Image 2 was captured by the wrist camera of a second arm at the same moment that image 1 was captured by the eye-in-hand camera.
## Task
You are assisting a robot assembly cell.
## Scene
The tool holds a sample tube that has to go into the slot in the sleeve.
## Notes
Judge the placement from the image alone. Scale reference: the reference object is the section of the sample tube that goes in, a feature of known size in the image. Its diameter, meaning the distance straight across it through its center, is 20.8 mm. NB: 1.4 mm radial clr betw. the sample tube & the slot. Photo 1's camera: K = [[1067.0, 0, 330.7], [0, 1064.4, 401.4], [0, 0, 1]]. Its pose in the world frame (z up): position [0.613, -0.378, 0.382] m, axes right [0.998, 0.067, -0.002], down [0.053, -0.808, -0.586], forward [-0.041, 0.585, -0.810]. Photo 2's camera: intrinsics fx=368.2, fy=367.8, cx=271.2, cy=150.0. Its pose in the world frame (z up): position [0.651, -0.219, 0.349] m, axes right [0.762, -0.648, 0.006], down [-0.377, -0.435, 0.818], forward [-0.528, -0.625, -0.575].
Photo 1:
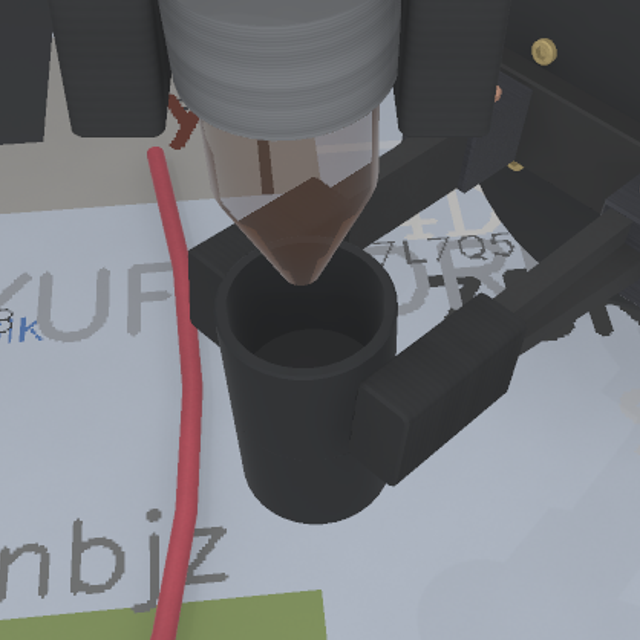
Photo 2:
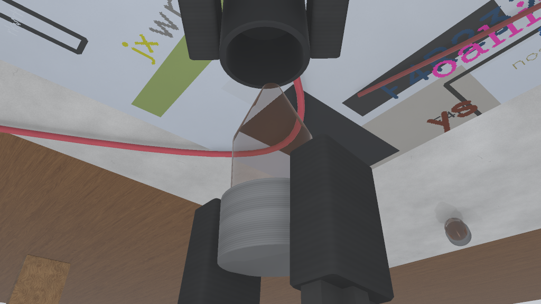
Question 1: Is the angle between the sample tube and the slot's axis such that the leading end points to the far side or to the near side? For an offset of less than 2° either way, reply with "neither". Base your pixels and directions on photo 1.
neither

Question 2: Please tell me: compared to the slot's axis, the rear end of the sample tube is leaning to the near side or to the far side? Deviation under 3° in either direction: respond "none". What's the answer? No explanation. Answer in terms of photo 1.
none

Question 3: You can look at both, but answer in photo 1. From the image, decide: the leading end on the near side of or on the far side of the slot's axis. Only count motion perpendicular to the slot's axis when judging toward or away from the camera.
near side

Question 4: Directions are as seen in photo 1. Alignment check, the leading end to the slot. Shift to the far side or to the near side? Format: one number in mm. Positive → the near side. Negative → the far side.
-2.5
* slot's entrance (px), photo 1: [305, 302]
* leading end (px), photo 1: [301, 270]
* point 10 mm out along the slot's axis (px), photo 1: [302, 257]
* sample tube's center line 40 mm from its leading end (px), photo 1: [282, 26]
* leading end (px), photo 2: [271, 89]
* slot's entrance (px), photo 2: [264, 59]
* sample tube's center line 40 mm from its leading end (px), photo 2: [274, 220]
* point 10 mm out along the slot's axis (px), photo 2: [265, 84]
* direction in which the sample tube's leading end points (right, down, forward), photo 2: [-0.02, -0.85, 0.53]
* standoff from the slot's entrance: 10.2 mm
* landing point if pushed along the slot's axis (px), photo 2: [270, 63]
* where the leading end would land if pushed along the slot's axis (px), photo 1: [304, 316]

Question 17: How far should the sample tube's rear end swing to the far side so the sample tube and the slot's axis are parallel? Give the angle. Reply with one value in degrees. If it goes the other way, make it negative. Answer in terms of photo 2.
0.0
